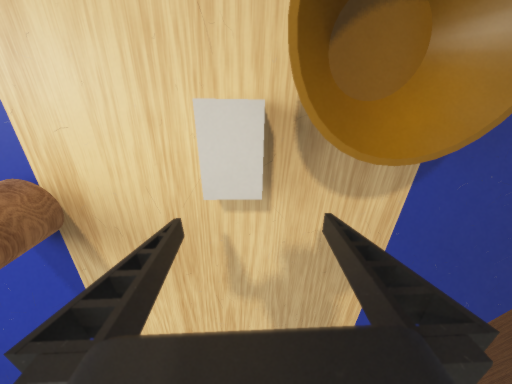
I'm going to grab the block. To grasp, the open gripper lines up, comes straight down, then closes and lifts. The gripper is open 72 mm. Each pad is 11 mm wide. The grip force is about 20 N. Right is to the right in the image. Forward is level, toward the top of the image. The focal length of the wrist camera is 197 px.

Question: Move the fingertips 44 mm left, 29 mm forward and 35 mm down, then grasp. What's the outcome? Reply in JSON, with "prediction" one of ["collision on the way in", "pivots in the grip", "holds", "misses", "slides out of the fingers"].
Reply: {"prediction": "collision on the way in"}

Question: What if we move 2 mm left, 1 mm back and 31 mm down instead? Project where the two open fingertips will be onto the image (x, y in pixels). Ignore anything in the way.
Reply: (194, 200) and (303, 197)

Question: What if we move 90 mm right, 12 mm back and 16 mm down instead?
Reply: (340, 225) and (454, 222)
